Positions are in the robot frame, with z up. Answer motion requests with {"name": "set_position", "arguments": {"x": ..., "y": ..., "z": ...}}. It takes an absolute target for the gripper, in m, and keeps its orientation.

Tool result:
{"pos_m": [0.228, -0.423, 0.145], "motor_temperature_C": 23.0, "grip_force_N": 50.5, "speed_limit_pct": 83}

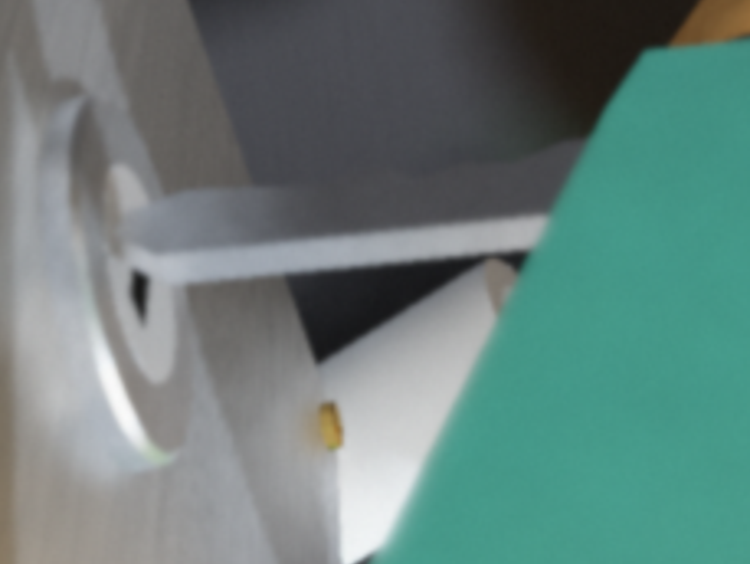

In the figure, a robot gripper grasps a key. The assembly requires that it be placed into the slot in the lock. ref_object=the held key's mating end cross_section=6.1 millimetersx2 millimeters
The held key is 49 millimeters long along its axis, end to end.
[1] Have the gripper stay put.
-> {"name": "set_position", "arguments": {"x": 0.228, "y": -0.423, "z": 0.145}}
